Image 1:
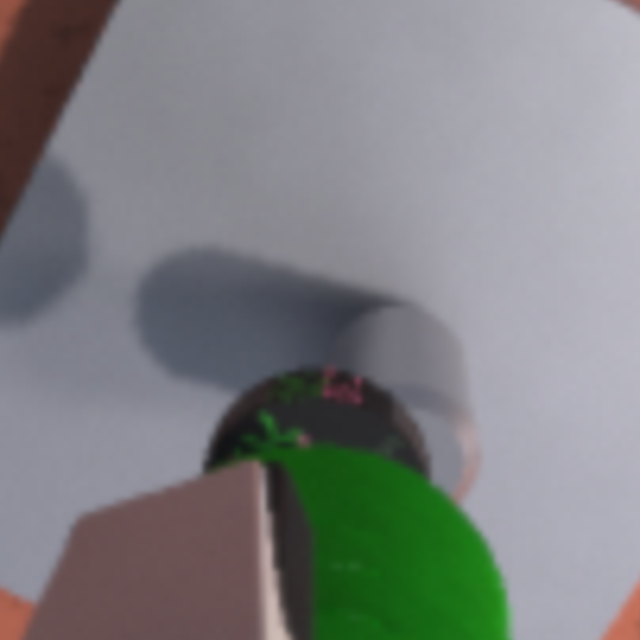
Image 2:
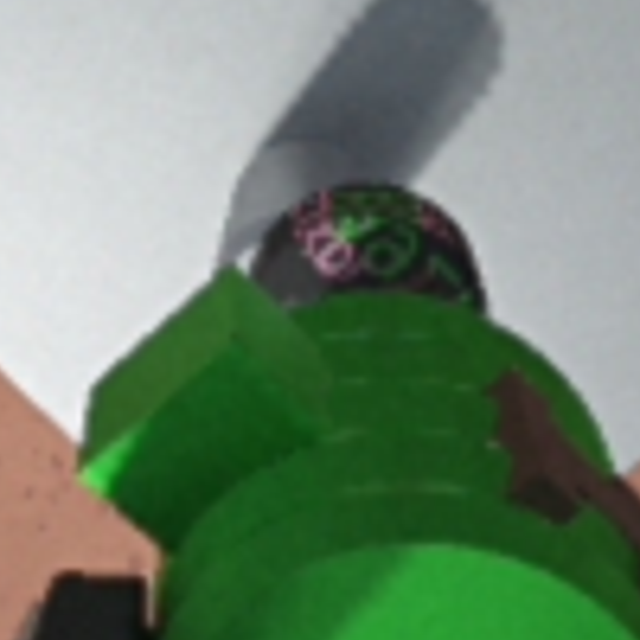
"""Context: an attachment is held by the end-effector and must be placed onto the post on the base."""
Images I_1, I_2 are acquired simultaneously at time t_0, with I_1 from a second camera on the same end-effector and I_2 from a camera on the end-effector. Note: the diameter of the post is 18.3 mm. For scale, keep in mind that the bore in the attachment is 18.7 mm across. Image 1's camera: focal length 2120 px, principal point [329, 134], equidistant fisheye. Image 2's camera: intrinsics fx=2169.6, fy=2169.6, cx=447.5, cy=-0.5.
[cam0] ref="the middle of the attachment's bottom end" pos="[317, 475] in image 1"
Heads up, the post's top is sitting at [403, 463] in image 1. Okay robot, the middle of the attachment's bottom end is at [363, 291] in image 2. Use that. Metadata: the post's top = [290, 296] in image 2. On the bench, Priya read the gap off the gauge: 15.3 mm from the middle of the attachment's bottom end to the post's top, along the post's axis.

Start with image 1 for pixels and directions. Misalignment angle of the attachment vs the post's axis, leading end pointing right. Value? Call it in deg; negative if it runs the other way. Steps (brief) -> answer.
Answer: Leading end at [317, 475]
10 mm back along its center line: [314, 509]
If it were straight, that would be at [317, 517]
The difference has a component of 2.8 px left
At about 9.64 px/mm, that's 2.8 / 9.64 = 0.3 mm
Its tail end leans asin(0.3 / 10) = 2° that way, so its leading end points right
Final answer: 2
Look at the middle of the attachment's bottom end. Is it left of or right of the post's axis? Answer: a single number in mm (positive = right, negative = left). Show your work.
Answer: Leading end at [317, 475], post at [403, 463]
Gap along the axis ≈ 15.3 mm
Pushed straight on, it lands at [318, 418]
Its miss has a component of 82.8 px left
Scale that way ≈ 8.68 px/mm
Offset = 82.8 / 8.68 = 9.5 mm
Final answer: -9.5
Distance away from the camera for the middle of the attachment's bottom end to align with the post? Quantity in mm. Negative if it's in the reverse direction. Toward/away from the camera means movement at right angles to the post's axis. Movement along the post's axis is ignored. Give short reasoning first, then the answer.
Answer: Image 1: leading end at [317, 475], post at [403, 463]
Image 2: leading end at [363, 291], post at [290, 296]
Let g be the gap along the axis, d the offset away from image 1's camera, and s the offset to the right in image 1
s ≈ -9.5 mm
In image 1 it looks 0.7 mm out along the axis: 0.42 g + 0.91 d + 0.04 s = 0.7
In image 2 it looks -1.7 mm out along the axis: 0.4 g - 0.15 d + 0.9 s = -1.7
Solving: g = 15.0 mm, d = -5.7 mm
Final answer: 5.7
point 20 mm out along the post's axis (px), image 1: [408, 542]
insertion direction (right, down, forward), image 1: [0.00, -0.28, 0.96]
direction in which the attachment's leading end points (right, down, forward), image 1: [0.03, -0.20, 0.98]
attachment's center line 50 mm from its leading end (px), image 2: [397, 532]
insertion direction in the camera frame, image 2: [-0.01, -0.27, 0.96]
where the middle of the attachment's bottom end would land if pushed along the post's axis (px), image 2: [368, 237]
